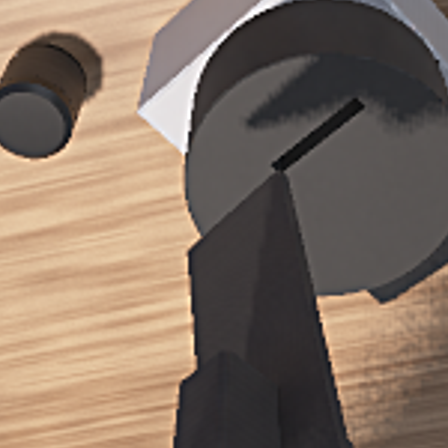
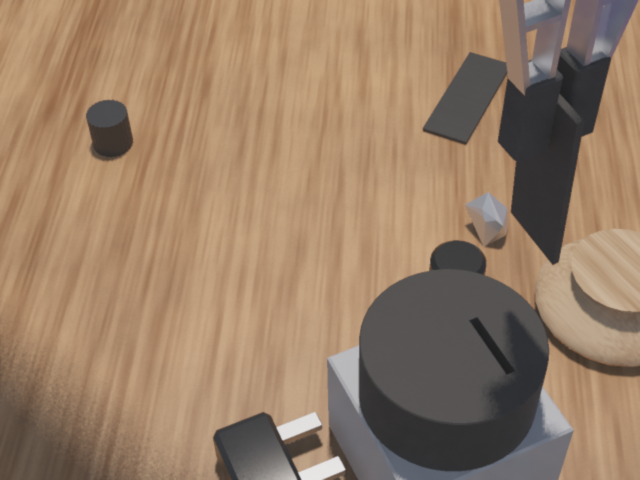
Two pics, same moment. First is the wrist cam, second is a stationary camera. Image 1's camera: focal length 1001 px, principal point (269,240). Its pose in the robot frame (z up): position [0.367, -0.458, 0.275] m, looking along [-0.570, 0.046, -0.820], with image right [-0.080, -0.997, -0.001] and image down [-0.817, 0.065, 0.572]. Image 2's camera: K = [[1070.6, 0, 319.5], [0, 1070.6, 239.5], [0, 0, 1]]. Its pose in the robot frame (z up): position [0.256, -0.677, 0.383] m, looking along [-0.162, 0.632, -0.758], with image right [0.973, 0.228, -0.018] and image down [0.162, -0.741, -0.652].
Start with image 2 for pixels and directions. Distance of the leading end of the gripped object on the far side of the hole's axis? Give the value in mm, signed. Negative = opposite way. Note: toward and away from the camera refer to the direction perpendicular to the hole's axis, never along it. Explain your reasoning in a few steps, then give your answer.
Image 2: leading end at (534,237), hole at (491,345)
Image 1: leading end at (236,213), hole at (317,136)
Let g be the gap along the axis, d the offset away from image 2's camera, and s the offset to the right in image 2
s ≈ 6.9 mm
In image 2 it looks 36.6 mm out along the axis: 0.59 g + 0.81 d - 0.01 s = 36.6
In image 1 it looks -15.9 mm across the axis (right is positive): -1.0 d + 0.05 s = -15.9
Solving: g = 39.8 mm, d = 16.2 mm
So: 16.2
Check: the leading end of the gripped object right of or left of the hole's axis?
Right
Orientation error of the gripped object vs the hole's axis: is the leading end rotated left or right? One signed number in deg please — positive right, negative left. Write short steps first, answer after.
Leading end at (534,237)
30 mm back along its center line: (542,179)
If it were straight, that would be at (547,171)
The difference has a component of 3.7 px left
At about 3.41 px/mm, that's 3.7 / 3.41 = 1.1 mm
Its back end leans asin(1.1 / 30) = 2° that way, so its leading end points right
So: 2
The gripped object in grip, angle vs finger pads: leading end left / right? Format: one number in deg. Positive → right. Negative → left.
6
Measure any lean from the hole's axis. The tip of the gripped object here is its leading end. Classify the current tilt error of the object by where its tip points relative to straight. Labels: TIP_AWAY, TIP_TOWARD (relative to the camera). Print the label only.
TIP_AWAY
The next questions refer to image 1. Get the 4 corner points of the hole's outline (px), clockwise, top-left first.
(270,164), (356,96), (366,107), (280,174)
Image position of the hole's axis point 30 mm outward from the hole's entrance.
(323,211)
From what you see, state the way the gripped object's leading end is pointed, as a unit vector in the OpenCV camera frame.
[-0.11, -0.59, 0.80]
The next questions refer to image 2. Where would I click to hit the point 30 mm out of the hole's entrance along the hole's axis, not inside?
(501,291)
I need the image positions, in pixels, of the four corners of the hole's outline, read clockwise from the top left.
(468,320), (477,316), (515,371), (506,374)
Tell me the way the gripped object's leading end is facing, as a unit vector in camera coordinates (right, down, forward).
[0.08, 0.57, 0.82]
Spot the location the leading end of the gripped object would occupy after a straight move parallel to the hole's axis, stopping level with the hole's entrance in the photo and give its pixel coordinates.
(518,312)
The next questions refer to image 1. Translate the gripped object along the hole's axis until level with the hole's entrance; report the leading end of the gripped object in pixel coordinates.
(241,111)
